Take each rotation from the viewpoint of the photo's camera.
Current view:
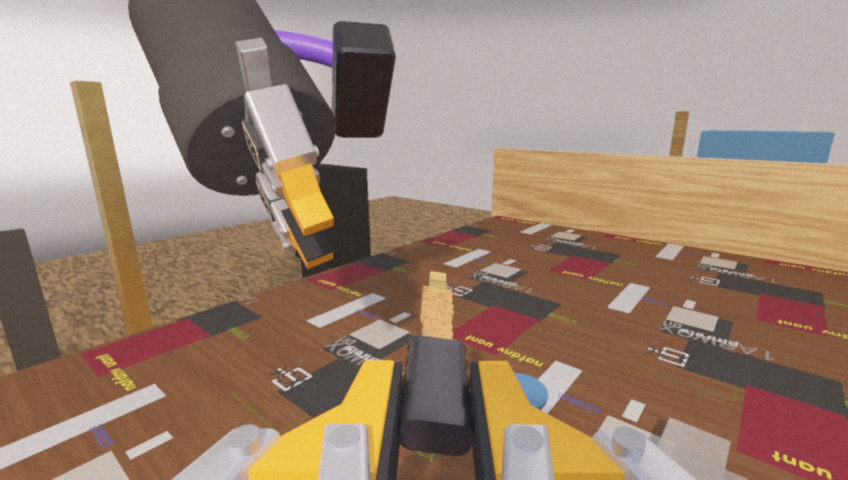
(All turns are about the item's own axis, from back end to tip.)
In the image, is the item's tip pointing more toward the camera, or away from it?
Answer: Away

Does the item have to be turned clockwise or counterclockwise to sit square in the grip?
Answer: Counterclockwise

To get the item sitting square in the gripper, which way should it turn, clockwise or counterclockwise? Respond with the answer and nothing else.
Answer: Counterclockwise
